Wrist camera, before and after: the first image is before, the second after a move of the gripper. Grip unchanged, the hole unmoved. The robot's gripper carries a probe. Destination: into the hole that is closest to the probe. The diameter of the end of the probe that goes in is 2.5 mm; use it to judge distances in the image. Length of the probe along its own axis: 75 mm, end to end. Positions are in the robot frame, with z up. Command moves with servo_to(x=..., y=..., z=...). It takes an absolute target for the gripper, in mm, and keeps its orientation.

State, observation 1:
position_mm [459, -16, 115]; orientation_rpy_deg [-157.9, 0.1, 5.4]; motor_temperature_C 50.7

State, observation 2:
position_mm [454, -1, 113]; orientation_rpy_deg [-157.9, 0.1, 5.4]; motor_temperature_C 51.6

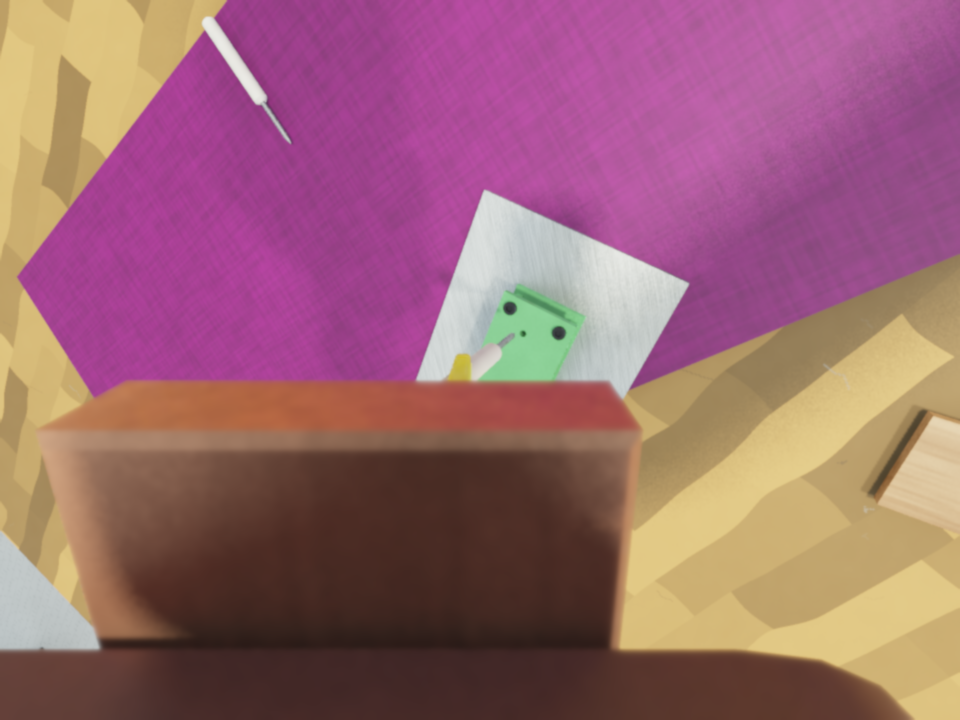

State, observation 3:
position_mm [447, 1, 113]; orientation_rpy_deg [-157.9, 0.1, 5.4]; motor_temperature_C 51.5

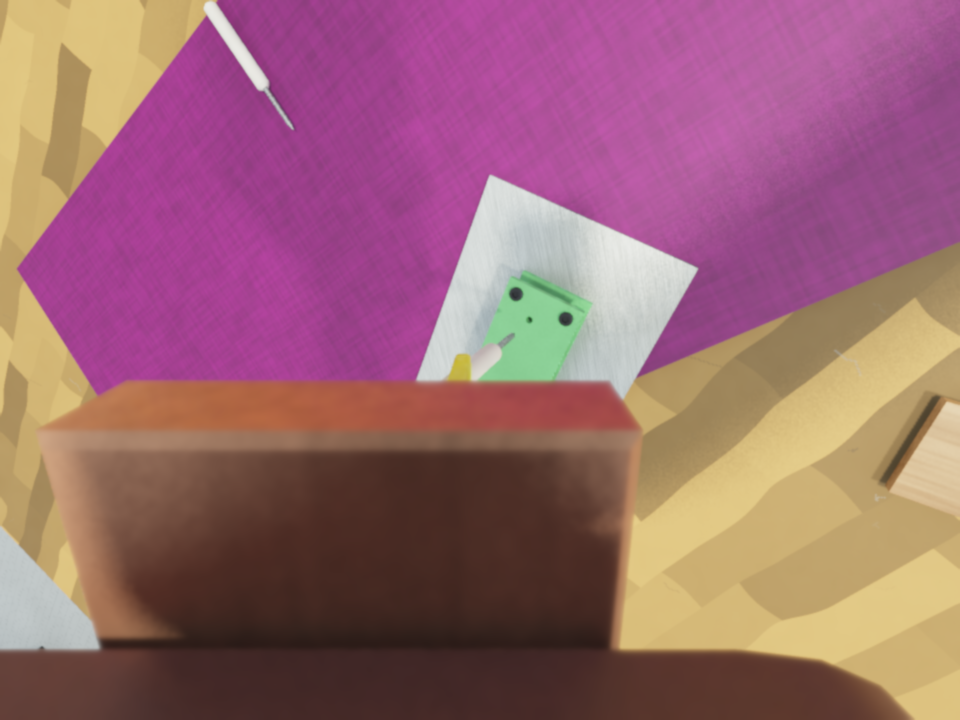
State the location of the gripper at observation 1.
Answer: [459, -16, 115]

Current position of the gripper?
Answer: [447, 1, 113]
